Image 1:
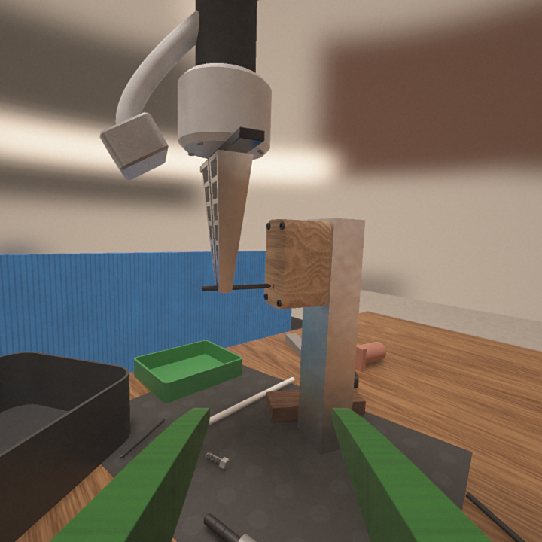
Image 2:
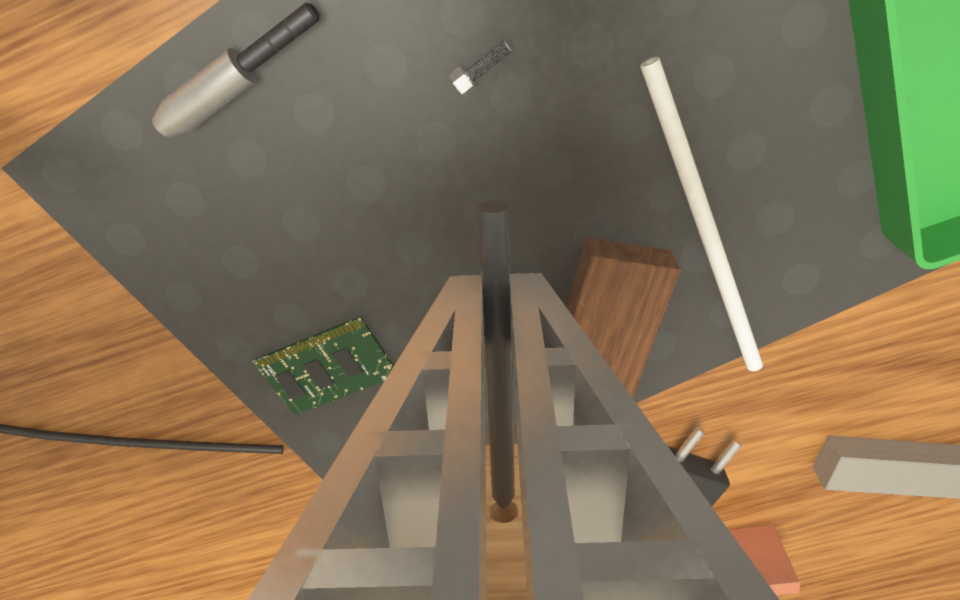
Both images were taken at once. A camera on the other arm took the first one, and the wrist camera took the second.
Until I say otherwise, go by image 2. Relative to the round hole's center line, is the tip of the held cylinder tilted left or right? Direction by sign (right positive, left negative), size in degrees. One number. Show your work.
Tip at (503, 503)
50 mm back along its center line: (494, 247)
If it were straight, that would be at (494, 247)
The difference has a component of 0.1 px left
At about 7.34 px/mm, that's 0.1 / 7.34 = 0.0 mm
Its tail end leans asin(0.0 / 50) = 0° that way
Answer: 0
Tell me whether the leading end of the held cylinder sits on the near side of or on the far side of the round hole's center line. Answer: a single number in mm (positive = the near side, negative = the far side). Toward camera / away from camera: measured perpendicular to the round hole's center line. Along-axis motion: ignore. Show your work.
Image 2: tip at (503, 503), round hole at (503, 510)
Image 1: tip at (270, 285), round hole at (273, 286)
Let g be the gap along the axis, d the offset away from image 2's camera, and s the offset to the right in image 2
s ≈ 0.0 mm
In image 2 it looks 1.2 mm out along the axis: 0.66 g + 0.75 d = 1.2
In image 1 it looks -0.5 mm across the axis (down is positive): 0.98 d - 0.18 s = -0.5
Solving: g = 2.4 mm, d = -0.5 mm
Answer: +0.5
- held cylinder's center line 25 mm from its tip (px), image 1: (241, 286)
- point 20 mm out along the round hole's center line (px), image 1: (250, 287)
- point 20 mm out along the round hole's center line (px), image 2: (500, 425)
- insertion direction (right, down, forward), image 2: [0.04, 0.85, 0.52]
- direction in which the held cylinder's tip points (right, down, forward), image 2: [0.04, 0.86, 0.52]
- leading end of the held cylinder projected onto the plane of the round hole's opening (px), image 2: (503, 513)
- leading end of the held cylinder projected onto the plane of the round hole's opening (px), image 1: (273, 285)
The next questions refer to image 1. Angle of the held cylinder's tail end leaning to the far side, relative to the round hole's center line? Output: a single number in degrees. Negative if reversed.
0
